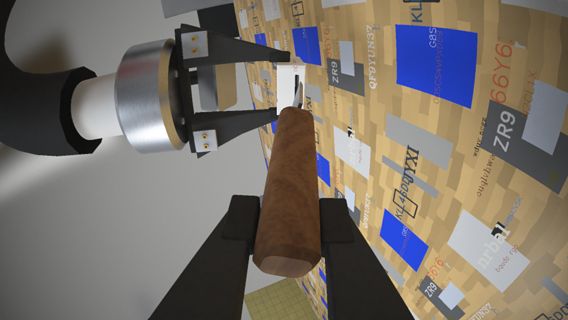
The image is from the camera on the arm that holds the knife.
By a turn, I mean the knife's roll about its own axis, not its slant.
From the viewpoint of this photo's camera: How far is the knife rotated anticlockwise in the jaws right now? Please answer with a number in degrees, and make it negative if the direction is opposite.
-14
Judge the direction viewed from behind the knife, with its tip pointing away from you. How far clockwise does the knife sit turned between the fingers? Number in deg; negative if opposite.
14
